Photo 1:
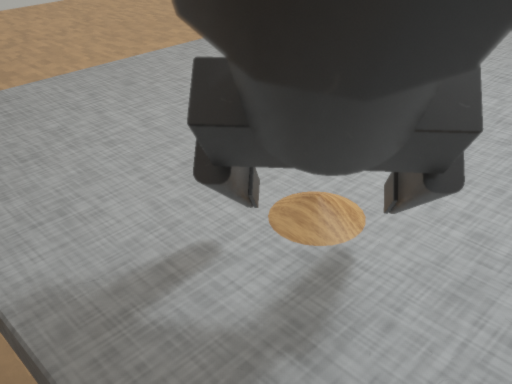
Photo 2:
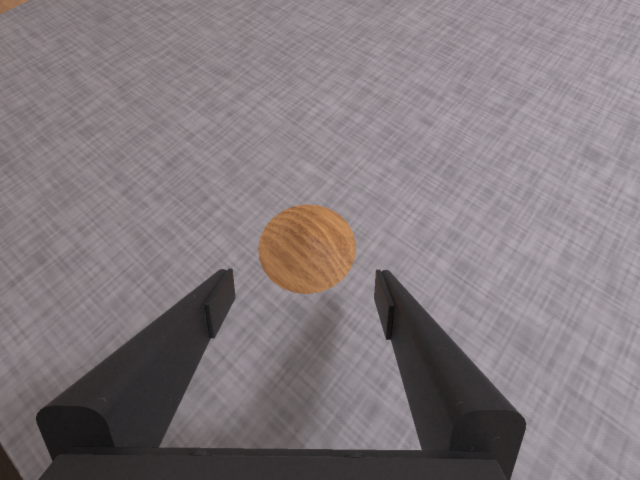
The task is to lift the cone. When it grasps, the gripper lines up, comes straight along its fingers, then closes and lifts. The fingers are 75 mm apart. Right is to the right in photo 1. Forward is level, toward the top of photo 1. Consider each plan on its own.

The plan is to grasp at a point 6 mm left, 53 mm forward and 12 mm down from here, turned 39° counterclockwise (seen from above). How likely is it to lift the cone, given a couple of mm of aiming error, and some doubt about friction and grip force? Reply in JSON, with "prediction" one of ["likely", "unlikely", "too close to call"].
{"prediction": "unlikely"}

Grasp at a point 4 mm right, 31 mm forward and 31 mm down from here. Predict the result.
It slips out as the fingers close.
